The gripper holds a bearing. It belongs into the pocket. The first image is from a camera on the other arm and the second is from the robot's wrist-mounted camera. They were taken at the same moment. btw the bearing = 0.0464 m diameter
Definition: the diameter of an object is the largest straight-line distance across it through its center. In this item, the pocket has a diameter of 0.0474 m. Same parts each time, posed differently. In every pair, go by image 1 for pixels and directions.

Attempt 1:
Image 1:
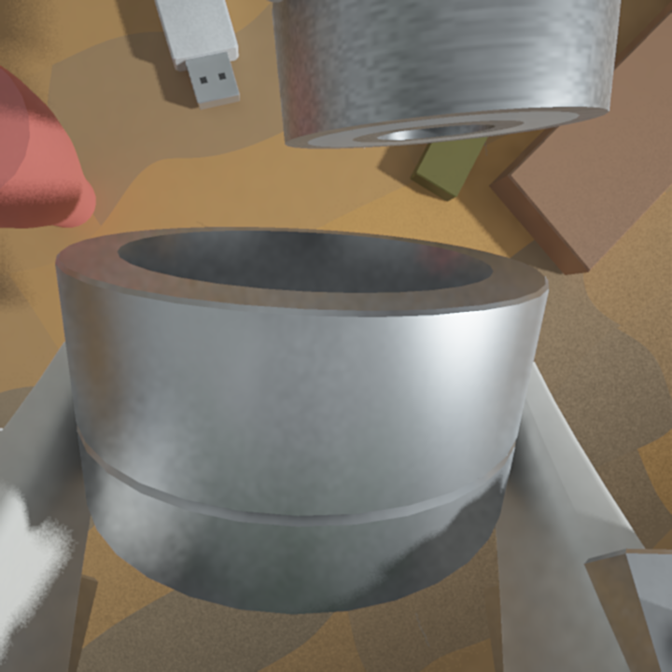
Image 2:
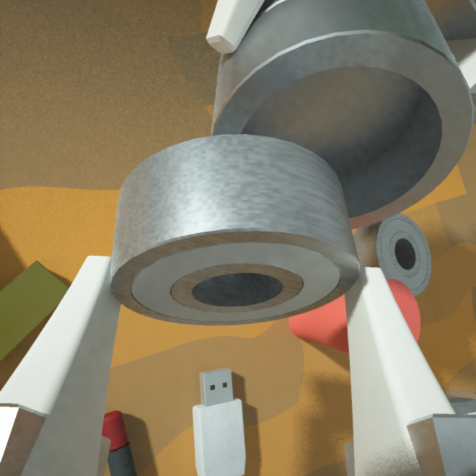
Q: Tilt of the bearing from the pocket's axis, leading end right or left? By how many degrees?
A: 8° right
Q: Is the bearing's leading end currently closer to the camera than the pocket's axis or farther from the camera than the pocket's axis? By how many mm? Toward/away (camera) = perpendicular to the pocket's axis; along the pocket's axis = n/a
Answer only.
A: 17.1 mm farther
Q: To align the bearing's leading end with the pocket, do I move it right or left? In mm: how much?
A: 16.5 mm left

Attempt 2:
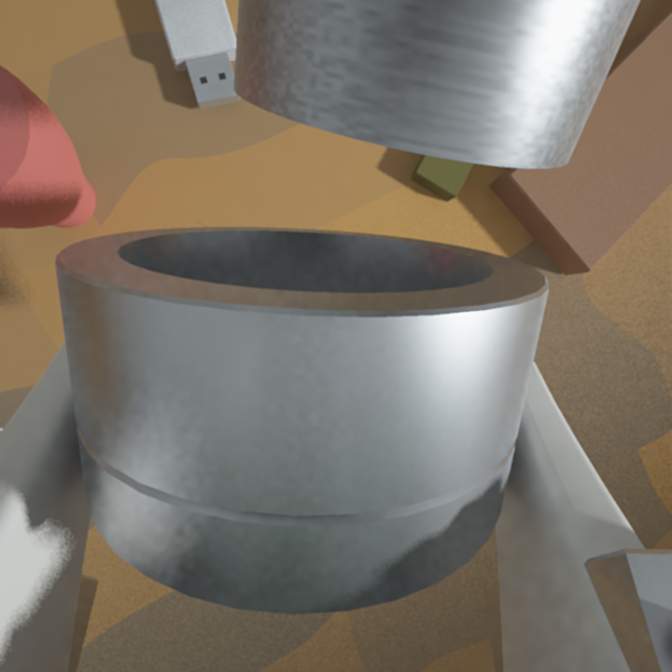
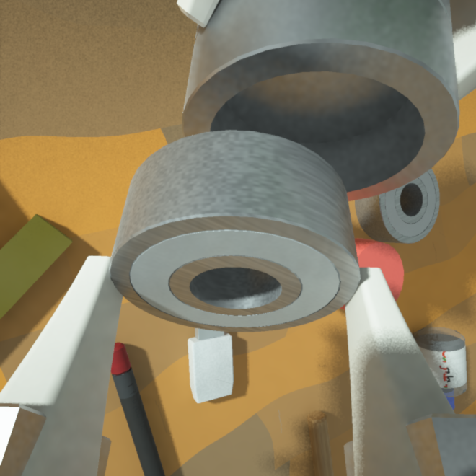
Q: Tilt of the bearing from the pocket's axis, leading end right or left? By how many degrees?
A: 8° left
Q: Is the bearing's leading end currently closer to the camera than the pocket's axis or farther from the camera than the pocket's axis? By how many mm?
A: 10.2 mm farther
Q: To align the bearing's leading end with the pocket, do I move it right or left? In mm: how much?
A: 11.2 mm left

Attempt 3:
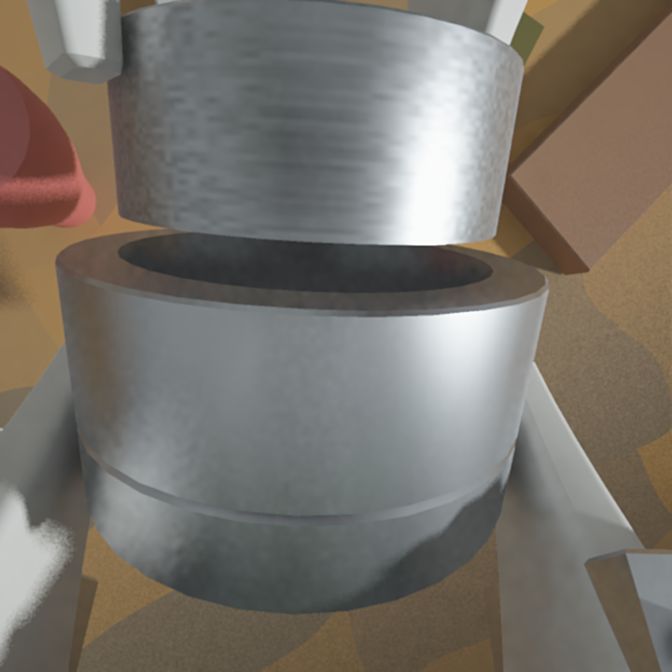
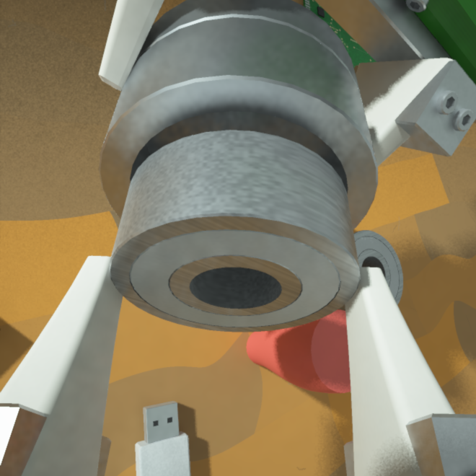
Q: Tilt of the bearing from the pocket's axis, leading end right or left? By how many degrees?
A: 0°
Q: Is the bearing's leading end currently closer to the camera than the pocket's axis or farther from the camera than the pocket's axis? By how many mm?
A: 0.0 mm
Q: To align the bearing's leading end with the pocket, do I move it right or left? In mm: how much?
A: 0.0 mm
